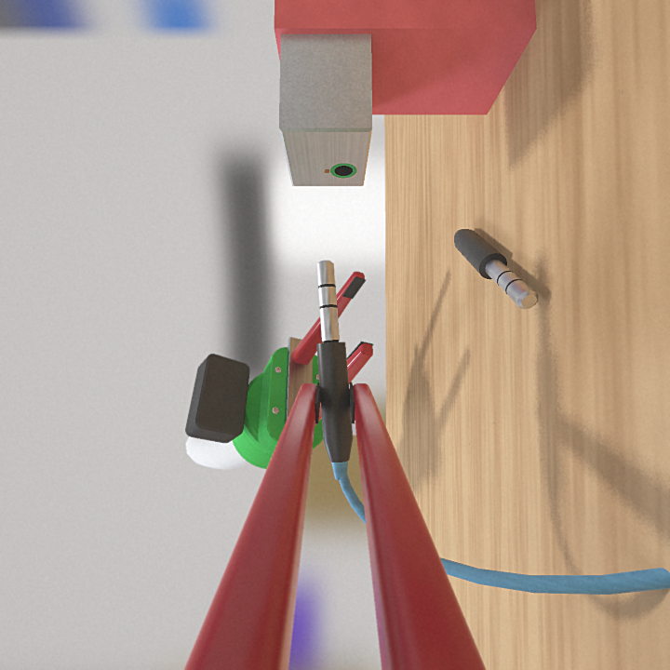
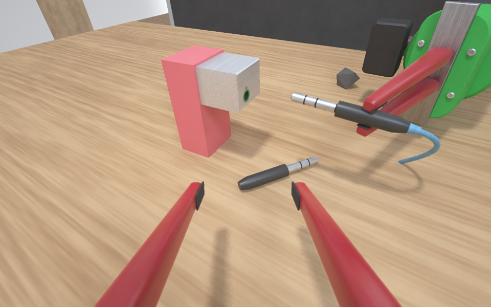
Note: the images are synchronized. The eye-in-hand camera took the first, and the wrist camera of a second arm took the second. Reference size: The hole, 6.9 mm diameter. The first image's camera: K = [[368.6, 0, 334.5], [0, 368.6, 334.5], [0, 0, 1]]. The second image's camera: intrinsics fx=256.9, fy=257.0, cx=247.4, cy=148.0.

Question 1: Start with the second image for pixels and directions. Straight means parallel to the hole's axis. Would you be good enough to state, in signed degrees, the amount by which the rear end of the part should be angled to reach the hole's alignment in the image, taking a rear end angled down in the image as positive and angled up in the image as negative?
-4°
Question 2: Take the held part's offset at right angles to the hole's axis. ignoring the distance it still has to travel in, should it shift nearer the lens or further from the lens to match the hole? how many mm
further from the lens, 3.7 mm
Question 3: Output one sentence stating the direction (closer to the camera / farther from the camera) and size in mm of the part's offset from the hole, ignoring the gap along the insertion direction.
The part is 3.7 mm closer to the camera.
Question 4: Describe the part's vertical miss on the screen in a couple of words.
Too far up
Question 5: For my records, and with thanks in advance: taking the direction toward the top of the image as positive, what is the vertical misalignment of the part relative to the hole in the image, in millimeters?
+5.8 mm
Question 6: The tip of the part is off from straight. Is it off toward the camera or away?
toward
